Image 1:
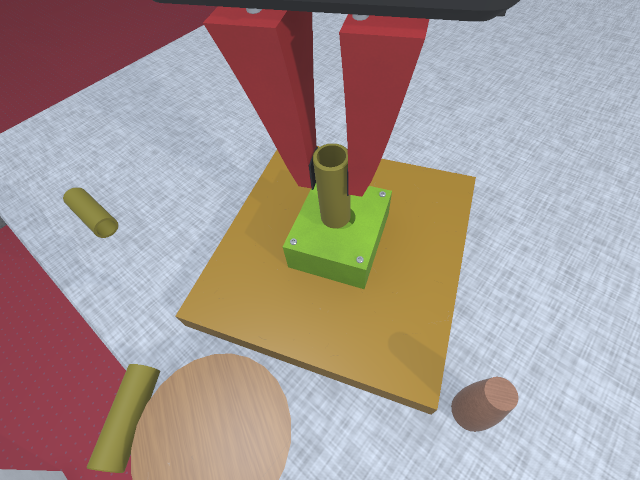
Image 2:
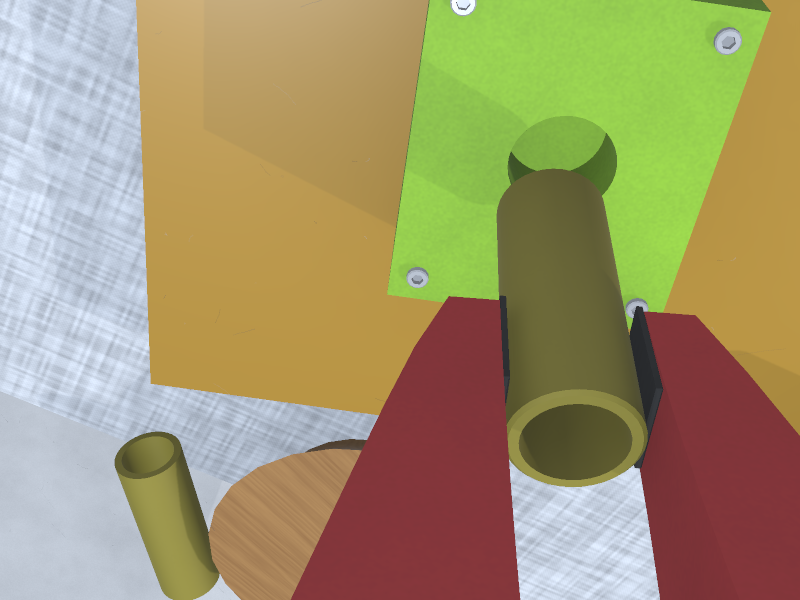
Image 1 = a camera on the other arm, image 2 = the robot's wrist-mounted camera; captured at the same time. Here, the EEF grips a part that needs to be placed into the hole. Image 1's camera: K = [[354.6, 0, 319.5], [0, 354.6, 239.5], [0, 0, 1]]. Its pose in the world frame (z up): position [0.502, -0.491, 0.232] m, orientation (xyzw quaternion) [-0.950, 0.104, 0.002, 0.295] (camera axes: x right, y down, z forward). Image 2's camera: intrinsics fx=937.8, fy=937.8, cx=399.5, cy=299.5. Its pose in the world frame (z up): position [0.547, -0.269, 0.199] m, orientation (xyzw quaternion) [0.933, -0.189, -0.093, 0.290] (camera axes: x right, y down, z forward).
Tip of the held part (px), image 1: [335, 215]
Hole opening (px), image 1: [340, 217]
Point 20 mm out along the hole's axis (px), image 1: [340, 197]
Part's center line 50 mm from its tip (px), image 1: [331, 162]
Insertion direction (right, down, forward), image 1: [0.06, 0.56, 0.83]
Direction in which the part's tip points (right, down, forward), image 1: [0.08, 0.50, 0.86]
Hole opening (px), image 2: [562, 166]
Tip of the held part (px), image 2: [550, 214]
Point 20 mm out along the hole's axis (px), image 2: [571, 222]
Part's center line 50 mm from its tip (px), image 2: [572, 419]
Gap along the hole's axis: 8 mm
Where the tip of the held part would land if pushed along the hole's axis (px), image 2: [547, 193]
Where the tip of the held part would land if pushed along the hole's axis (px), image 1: [336, 223]
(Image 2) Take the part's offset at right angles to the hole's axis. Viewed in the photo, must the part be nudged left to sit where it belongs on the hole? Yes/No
No
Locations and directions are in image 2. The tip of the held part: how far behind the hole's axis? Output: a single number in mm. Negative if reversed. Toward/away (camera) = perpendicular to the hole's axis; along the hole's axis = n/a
5
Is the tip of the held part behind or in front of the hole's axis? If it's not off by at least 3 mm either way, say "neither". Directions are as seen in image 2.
Behind
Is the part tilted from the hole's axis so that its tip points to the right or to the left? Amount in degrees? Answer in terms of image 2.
Right, 1°
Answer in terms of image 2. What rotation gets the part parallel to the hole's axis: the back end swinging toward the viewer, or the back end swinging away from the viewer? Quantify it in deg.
Toward, 4°
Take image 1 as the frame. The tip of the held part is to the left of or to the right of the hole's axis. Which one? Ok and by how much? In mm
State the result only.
Left, 3 mm
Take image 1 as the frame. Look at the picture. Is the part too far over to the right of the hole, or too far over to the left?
left
